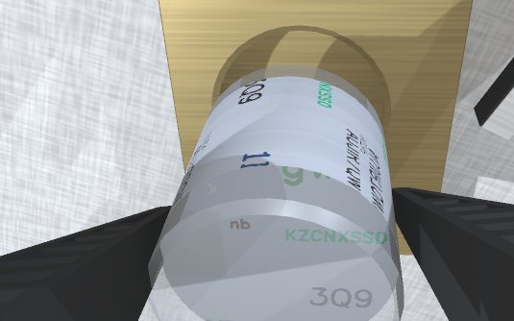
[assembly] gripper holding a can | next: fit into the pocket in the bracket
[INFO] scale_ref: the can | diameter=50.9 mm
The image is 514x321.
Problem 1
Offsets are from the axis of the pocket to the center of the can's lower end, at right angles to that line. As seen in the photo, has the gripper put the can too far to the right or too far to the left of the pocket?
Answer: It has put it too far to the left.

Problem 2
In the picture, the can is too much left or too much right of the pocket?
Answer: Too much left
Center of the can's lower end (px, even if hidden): (293, 146)
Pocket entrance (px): (300, 114)
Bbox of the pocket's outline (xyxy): [217, 33, 384, 182]
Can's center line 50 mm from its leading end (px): (278, 267)
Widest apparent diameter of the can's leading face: 165 px
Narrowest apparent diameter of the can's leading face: 142 px
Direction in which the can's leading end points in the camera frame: [0.08, -0.59, 0.81]
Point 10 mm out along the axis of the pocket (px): (298, 129)
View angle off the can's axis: 31 degrees
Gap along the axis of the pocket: 20.8 mm
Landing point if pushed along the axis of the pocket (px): (298, 113)
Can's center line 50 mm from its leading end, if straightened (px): (278, 266)
